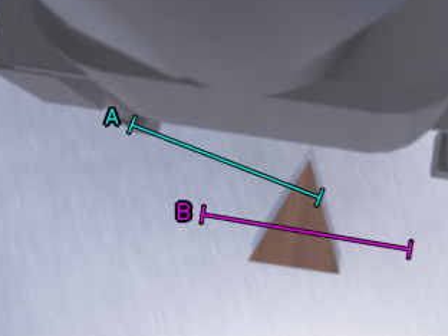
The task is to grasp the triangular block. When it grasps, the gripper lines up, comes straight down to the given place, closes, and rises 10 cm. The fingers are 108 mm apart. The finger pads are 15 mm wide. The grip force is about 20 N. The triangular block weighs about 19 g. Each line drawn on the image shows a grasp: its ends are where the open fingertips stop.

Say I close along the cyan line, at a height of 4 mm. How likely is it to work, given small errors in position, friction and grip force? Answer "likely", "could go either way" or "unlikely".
unlikely
